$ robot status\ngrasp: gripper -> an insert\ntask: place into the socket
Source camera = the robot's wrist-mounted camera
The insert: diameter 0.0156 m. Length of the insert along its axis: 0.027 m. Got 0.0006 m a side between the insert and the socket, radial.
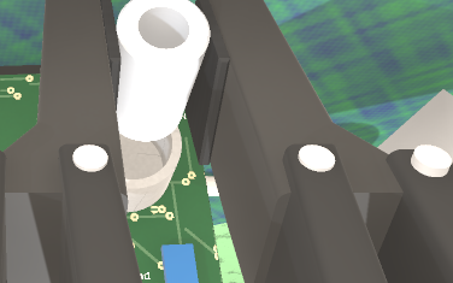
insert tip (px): [142, 105]
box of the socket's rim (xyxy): [89, 103, 172, 179]
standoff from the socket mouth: 7.2 mm
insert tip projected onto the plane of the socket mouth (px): [138, 121]
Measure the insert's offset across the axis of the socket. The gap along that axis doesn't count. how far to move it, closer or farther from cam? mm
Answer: closer, 4.6 mm
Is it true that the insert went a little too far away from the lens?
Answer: Yes
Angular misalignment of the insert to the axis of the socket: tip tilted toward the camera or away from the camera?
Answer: toward
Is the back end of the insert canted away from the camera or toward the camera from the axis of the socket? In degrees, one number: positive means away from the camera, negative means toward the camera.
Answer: 2
